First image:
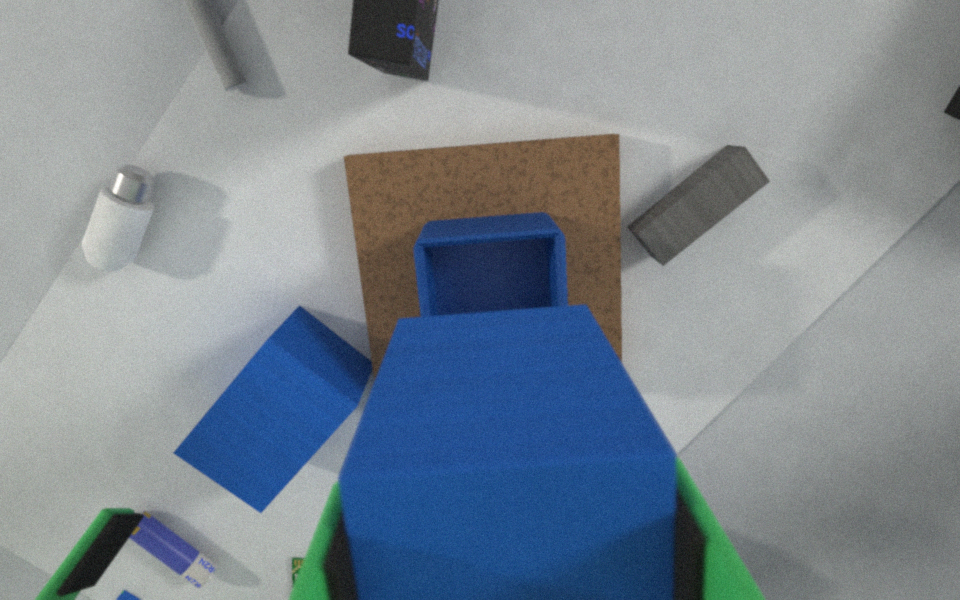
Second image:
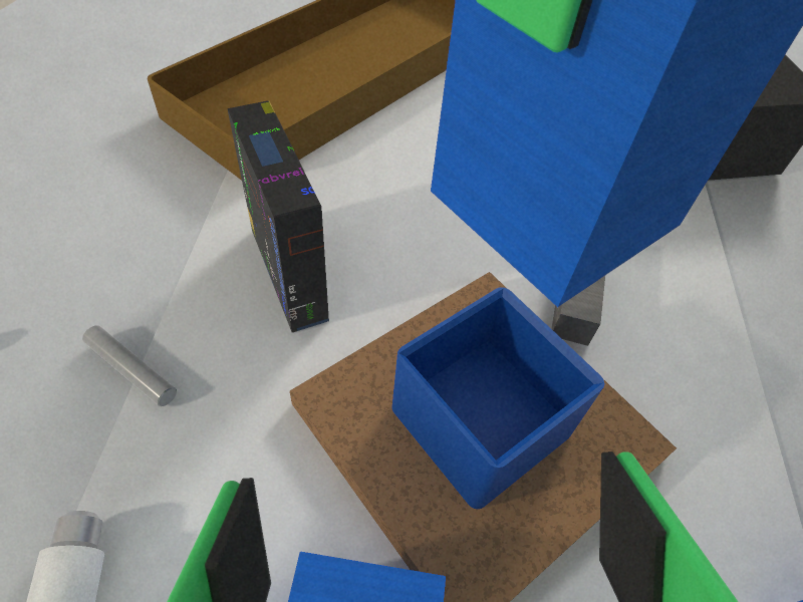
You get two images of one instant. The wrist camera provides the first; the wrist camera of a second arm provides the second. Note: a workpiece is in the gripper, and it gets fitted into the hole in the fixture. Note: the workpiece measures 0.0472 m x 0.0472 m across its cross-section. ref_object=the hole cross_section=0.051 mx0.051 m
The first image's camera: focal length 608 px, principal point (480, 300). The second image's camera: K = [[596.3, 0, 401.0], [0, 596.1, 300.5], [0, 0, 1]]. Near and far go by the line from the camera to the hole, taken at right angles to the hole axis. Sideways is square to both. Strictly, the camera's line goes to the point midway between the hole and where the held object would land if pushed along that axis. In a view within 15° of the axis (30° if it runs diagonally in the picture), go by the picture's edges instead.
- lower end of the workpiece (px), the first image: (498, 396)
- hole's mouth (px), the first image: (493, 306)
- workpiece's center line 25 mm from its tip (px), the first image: (502, 445)
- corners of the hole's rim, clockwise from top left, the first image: (422, 248), (555, 238), (561, 361), (435, 371)
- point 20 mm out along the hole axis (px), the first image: (495, 323)
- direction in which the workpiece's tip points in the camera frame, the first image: [-0.01, -0.28, 0.96]
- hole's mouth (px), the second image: (500, 367)
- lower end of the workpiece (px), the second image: (554, 208)
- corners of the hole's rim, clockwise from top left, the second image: (406, 354), (503, 293), (595, 381), (497, 458)
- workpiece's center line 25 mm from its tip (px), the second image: (582, 131)
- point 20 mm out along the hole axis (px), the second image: (511, 338)
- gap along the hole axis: 83.0 mm
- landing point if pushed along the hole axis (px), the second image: (496, 367)
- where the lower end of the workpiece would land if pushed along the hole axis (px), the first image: (490, 304)
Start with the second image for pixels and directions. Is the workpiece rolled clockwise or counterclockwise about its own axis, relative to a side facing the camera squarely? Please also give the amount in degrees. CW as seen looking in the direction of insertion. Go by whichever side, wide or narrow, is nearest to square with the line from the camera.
30 degrees clockwise
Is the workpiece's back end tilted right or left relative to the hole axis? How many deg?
0 degrees
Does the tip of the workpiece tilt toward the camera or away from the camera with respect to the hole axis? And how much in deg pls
0 degrees
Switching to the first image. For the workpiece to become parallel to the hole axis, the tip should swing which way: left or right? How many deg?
0 degrees
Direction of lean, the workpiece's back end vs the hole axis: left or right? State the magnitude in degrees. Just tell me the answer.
0 degrees
